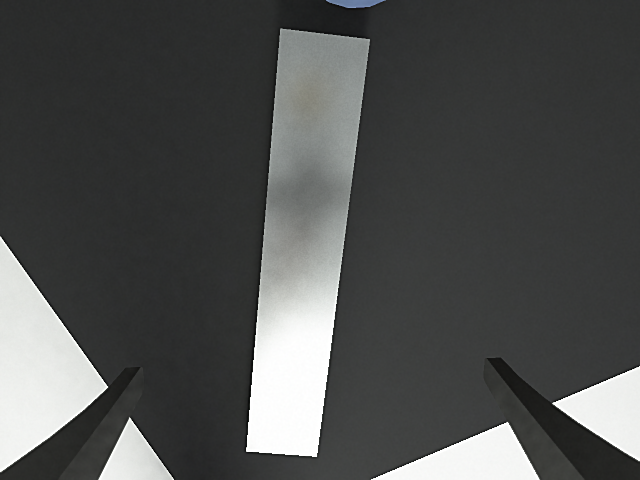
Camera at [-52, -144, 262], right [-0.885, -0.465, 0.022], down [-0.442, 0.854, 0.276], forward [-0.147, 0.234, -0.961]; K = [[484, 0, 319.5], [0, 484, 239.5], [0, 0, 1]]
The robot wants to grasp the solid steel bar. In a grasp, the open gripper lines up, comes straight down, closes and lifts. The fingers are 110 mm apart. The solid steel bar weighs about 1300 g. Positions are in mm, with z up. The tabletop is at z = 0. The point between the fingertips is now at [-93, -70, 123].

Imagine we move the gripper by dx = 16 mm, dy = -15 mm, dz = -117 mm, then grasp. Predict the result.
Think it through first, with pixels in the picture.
Open fingertips: [197, 225] and [400, 221]
Their height above the table: 6 mm
Way in: clear.
The fingers overlap it by 11 mm from their tips.
Width at the pads: 43 mm
Once gripped, the pads press on it about 5° from head-on.
Weight: about 1300 g
Center of mass: [301, 264], 23 mm horizontally from the middle of where it's gripped
That's more twist than the pads can resist.
Answer: It swings in the fingers, since they grip too far from its center of mass.
